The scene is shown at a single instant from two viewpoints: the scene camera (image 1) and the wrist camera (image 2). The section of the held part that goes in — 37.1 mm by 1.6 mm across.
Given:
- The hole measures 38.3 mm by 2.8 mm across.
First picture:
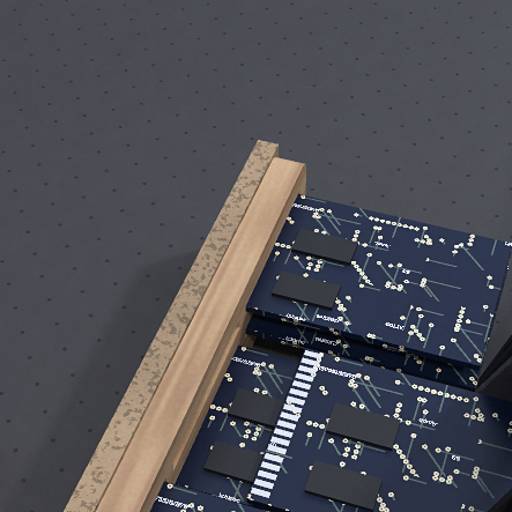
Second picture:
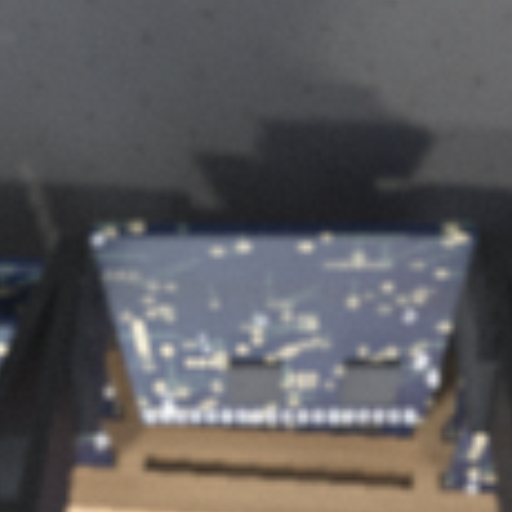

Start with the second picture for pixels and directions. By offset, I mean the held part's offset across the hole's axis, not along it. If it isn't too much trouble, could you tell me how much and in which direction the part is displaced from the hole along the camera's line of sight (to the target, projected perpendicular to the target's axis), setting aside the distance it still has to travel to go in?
3 mm away from the camera

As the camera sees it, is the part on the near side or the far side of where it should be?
the far side

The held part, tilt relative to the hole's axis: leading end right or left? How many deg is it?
0 degrees

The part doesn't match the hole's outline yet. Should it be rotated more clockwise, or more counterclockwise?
It should be rotated more clockwise.

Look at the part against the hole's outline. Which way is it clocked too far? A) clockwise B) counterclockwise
B

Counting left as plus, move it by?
1 mm

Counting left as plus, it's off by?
-1 mm
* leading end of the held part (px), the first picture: [276, 421]
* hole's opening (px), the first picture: [208, 391]
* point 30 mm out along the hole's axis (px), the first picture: [354, 431]
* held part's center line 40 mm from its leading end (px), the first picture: [477, 477]
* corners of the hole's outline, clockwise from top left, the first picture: [240, 318], [240, 327], [173, 470], [173, 461]
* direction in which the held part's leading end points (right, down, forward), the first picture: [-0.94, -0.22, 0.25]
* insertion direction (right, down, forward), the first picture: [-0.94, -0.22, 0.25]
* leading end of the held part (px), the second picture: [283, 416]
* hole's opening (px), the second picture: [278, 471]
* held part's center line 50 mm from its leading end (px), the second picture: [283, 255]
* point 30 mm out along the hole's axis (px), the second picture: [277, 399]
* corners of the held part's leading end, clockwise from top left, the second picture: [144, 411], [422, 411], [422, 422], [143, 422]
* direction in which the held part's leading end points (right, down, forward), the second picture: [0.00, 0.44, 0.90]
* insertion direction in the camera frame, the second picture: [0.00, 0.44, 0.90]
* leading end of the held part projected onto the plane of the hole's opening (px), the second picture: [283, 449]
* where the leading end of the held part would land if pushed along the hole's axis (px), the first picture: [207, 402]
